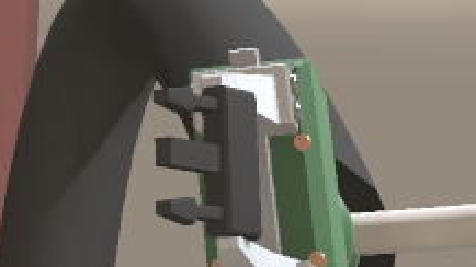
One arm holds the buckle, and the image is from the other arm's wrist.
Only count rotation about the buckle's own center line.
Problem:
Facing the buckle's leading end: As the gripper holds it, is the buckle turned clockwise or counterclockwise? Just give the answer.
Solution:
Clockwise

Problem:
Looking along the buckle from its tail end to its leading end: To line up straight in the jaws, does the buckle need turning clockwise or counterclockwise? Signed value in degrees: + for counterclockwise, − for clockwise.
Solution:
-5

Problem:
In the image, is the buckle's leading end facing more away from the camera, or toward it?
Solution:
Toward

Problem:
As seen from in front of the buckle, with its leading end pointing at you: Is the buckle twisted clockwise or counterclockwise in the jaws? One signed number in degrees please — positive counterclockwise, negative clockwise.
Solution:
-5

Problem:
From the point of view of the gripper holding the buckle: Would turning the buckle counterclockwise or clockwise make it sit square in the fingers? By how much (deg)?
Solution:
Clockwise, 5°
